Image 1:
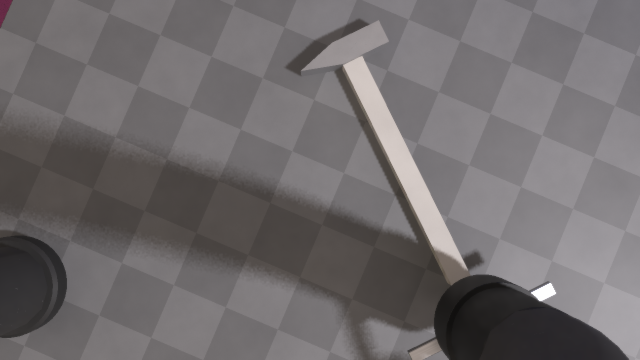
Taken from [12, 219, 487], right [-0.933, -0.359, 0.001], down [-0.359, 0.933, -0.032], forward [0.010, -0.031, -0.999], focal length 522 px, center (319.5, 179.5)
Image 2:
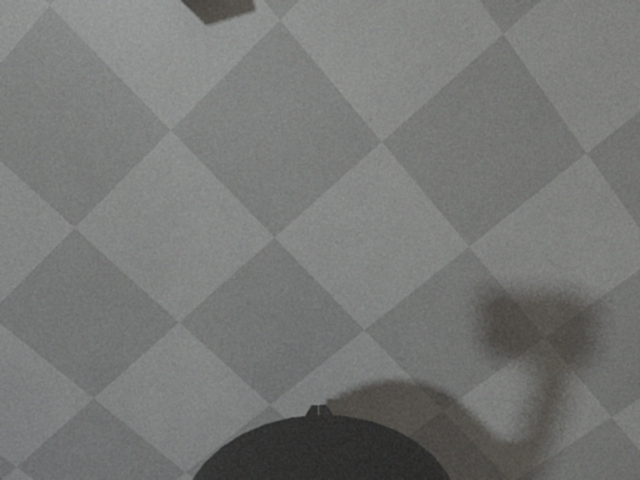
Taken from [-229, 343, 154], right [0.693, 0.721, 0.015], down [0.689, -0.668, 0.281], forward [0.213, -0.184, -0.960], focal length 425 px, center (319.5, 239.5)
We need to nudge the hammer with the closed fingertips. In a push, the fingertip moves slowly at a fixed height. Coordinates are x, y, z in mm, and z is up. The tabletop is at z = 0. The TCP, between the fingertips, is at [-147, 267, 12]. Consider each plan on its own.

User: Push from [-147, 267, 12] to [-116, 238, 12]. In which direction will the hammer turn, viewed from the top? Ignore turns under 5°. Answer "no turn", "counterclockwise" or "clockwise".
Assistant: no turn

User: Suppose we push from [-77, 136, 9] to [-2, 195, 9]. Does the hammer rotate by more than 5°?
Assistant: Yes

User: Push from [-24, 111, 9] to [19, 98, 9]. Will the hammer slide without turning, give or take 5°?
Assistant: No.

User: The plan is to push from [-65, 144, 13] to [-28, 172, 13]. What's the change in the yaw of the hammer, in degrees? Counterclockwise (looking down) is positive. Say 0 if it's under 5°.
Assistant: -17

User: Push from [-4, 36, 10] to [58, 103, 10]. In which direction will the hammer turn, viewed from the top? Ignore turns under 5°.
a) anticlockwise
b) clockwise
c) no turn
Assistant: a

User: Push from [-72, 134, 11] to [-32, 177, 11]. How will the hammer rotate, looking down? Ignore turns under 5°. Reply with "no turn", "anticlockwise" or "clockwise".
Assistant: clockwise

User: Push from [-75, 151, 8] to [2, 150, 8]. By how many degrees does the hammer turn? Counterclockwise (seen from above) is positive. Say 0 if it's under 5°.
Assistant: -29
